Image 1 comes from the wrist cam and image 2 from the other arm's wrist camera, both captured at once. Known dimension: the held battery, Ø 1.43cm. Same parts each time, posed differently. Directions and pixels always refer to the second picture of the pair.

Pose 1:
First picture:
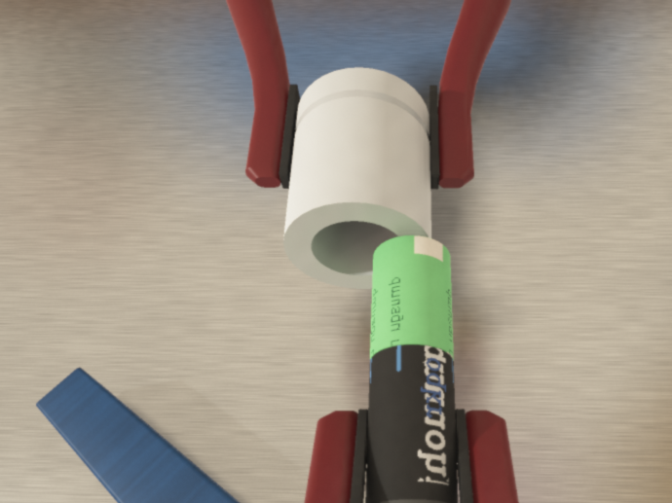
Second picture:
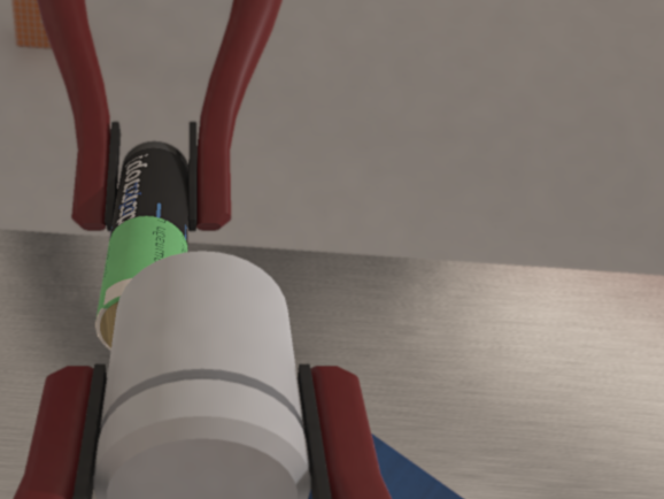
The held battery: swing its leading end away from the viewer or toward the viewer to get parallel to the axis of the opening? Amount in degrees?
0 degrees
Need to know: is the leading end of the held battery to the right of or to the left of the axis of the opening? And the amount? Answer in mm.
9.7 mm left
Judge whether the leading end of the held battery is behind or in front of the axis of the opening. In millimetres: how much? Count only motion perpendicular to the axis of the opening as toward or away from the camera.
2.6 mm behind
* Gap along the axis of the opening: 0.1 mm

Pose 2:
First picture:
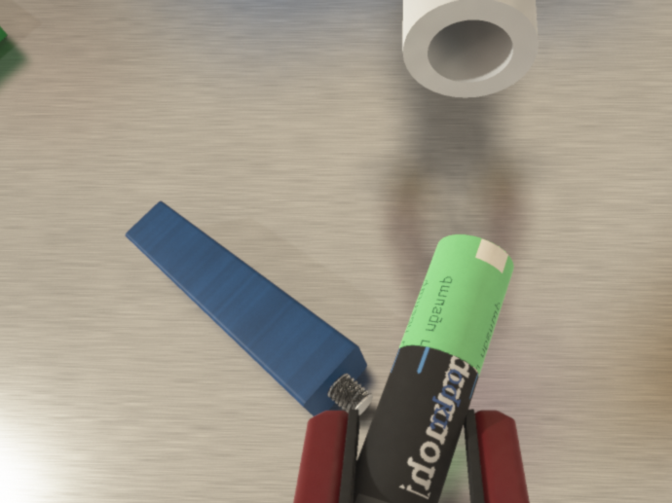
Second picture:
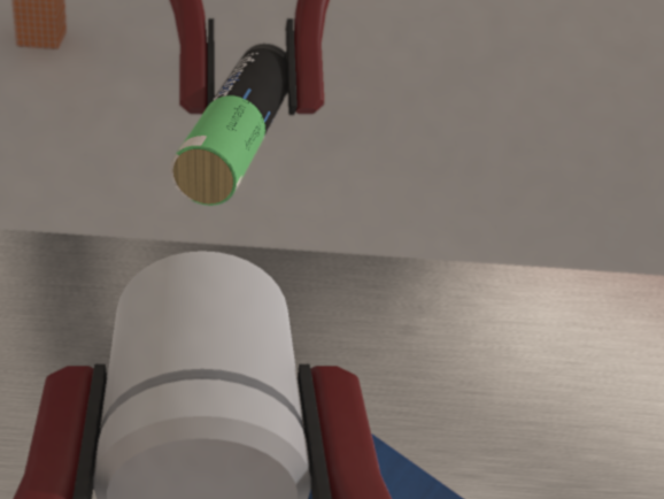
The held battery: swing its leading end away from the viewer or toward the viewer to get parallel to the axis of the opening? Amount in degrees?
4 degrees toward
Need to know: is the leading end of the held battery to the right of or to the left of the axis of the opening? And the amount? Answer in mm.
0.1 mm right
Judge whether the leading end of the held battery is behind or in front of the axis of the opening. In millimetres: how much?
0.0 mm
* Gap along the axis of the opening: 44.1 mm

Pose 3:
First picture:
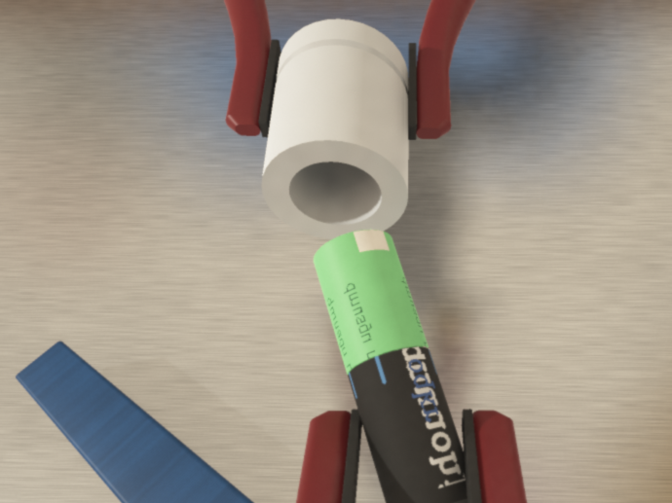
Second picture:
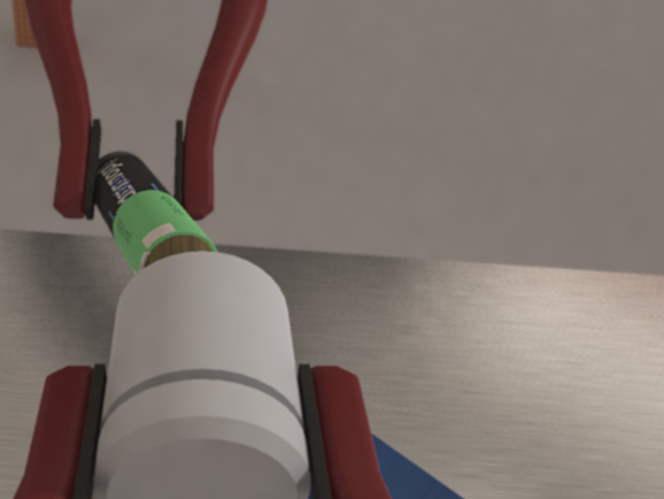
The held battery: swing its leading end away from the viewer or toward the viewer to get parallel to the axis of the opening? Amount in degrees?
13 degrees away
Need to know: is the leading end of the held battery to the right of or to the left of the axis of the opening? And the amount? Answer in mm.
3.7 mm left
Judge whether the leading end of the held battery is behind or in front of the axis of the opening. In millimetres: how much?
0.3 mm in front
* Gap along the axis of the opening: 12.5 mm

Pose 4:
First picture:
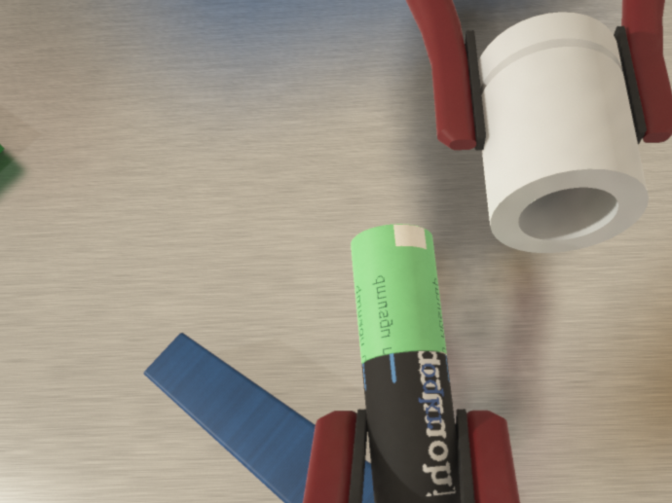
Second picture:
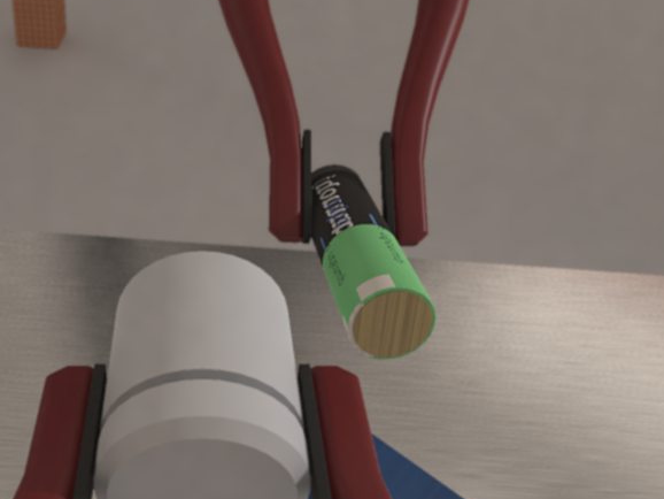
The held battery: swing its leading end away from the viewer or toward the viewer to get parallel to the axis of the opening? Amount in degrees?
6 degrees away
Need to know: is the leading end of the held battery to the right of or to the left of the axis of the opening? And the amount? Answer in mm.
29.6 mm right
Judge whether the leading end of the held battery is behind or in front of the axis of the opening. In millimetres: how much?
8.4 mm behind
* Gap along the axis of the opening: 1.8 mm
